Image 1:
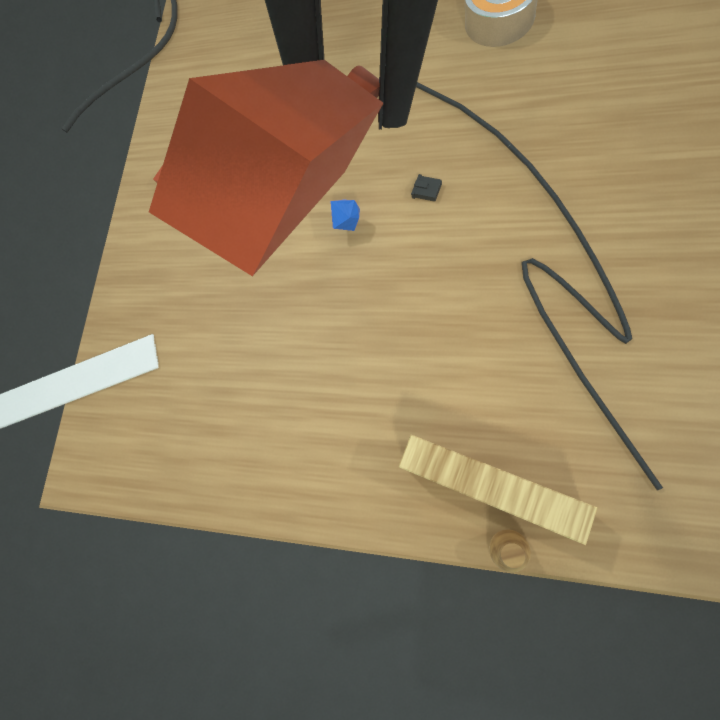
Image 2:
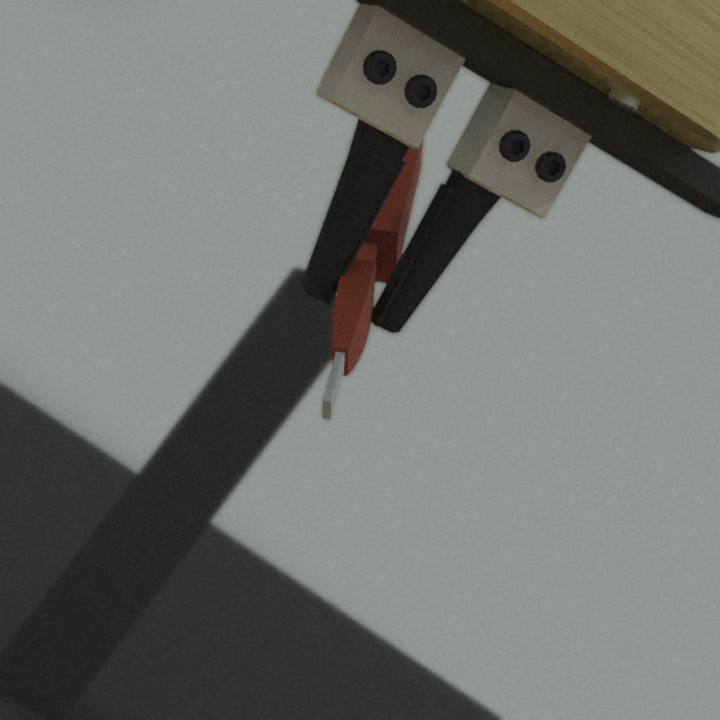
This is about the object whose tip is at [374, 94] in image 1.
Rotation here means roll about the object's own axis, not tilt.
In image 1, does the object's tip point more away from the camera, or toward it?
Away
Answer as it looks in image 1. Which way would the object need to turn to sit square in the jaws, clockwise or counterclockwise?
Counterclockwise
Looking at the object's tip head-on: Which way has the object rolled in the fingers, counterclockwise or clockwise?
Counterclockwise
